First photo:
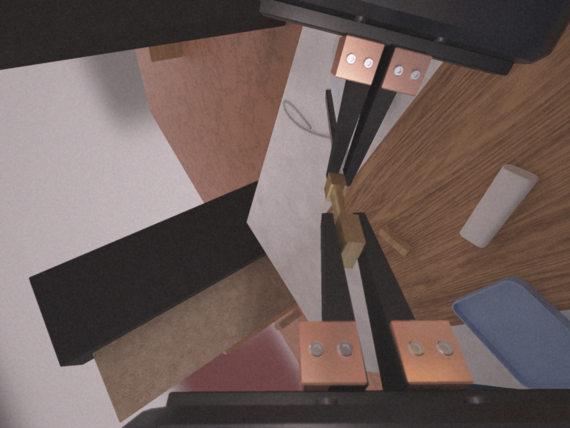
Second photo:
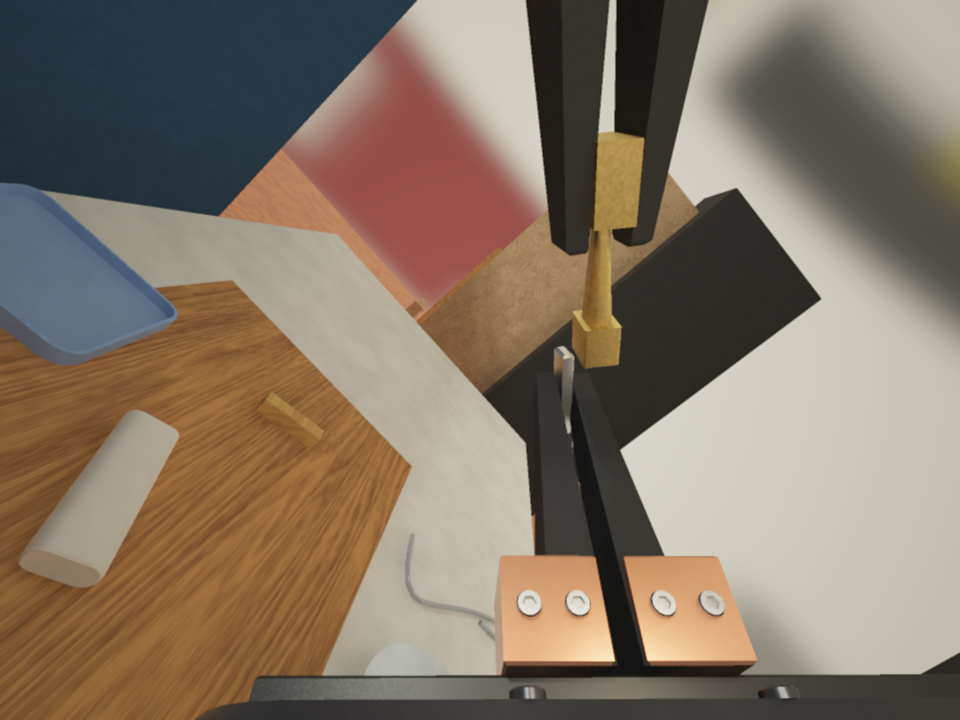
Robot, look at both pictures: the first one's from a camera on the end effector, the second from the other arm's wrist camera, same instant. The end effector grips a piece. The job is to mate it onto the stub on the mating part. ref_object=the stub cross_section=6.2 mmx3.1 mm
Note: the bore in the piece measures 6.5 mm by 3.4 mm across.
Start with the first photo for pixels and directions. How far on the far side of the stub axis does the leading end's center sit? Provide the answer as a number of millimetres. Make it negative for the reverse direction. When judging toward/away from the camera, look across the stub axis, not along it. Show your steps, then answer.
The first photo: leading end at (333, 181), stub at (342, 189)
The second photo: leading end at (594, 355), stub at (564, 350)
Let g be the gap along the axis, d the offset away from the first photo's camera, and s the offset to the right in the first photo
s ≈ -3.8 mm
In the first photo it looks -5.0 mm out along the axis: 0.69 g + 0.72 d + 0.01 s = -5.0
In the second photo it looks -1.1 mm out along the axis: 0.91 g + 0.35 d - 0.24 s = -1.1
Solving: g = 0.7 mm, d = -7.6 mm
Answer: -7.6

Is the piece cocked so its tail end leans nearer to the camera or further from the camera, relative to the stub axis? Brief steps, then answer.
Leading end at (333, 181)
30 mm back along its center line: (342, 222)
If it were straight, that would be at (339, 224)
The difference has a component of 1.8 px nearer to the camera
At about 1.37 px/mm, that's 1.8 / 1.37 = 1.3 mm
Its tail end leans asin(1.3 / 30) = 2° that way, so its leading end points further from the camera
Answer: Nearer

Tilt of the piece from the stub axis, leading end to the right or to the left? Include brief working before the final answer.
Leading end at (333, 181)
30 mm back along its center line: (342, 222)
If it were straight, that would be at (339, 224)
The difference has a component of 3.3 px to the right
At about 2.18 px/mm, that's 3.3 / 2.18 = 1.5 mm
Its tail end leans asin(1.5 / 30) = 3° that way, so its leading end points to the left
Answer: Left

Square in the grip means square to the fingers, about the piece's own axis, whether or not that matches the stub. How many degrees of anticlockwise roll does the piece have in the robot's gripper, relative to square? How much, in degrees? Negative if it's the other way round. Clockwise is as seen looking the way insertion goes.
-8

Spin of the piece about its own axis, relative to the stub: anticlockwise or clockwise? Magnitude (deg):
Clockwise, 8°

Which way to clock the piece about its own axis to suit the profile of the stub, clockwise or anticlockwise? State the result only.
Anticlockwise
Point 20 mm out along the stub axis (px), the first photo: (346, 216)
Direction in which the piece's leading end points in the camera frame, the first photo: [0.00, -0.71, 0.70]
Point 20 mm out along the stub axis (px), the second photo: (566, 275)
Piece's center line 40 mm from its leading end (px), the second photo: (602, 186)
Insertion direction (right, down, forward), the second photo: [0.05, 0.89, 0.45]
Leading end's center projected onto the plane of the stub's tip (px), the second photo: (594, 357)
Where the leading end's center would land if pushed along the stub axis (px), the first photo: (333, 180)
